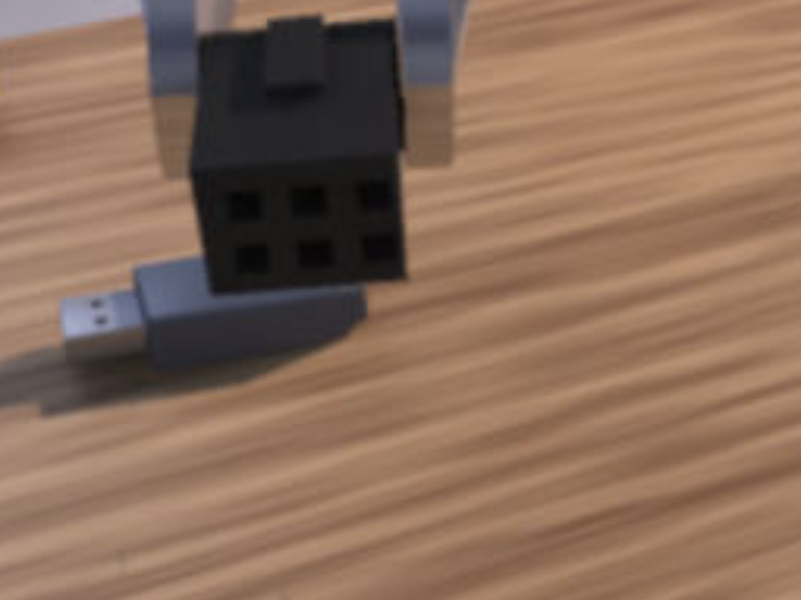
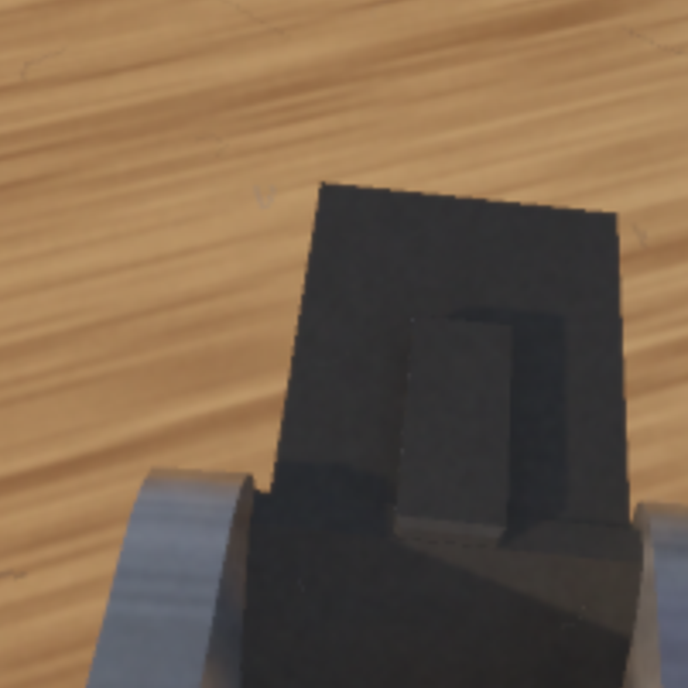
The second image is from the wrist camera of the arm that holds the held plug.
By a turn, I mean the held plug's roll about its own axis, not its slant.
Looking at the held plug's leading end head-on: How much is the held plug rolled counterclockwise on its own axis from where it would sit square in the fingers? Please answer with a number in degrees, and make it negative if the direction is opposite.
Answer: 3
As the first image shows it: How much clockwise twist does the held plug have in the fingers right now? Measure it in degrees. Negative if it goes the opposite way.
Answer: -3
